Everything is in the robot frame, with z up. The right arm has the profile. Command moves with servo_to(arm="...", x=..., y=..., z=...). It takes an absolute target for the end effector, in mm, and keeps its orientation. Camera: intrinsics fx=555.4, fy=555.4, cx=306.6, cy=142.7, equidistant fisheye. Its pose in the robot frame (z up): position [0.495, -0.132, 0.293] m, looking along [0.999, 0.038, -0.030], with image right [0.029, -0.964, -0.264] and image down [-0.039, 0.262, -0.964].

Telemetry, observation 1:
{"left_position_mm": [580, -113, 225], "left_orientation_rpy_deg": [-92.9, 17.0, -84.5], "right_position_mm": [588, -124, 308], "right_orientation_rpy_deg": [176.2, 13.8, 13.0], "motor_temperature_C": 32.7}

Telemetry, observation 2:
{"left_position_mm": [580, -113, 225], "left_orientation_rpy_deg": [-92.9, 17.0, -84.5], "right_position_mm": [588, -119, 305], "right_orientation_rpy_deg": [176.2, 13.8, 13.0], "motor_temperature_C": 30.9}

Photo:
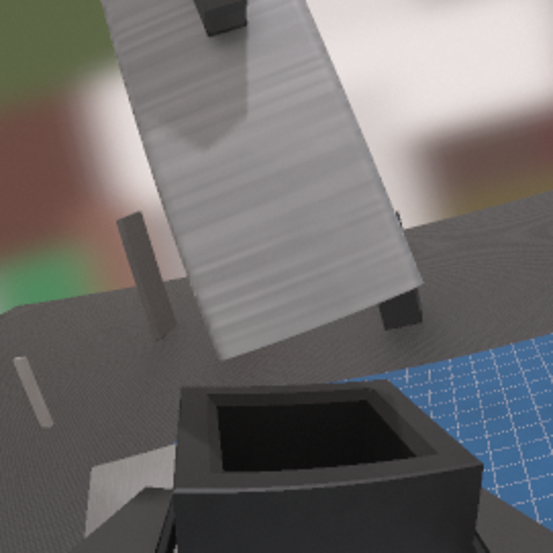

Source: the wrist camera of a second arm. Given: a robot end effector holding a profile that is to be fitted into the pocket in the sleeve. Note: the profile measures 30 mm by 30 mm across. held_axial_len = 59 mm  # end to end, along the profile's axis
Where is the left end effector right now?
[580, -113, 225]
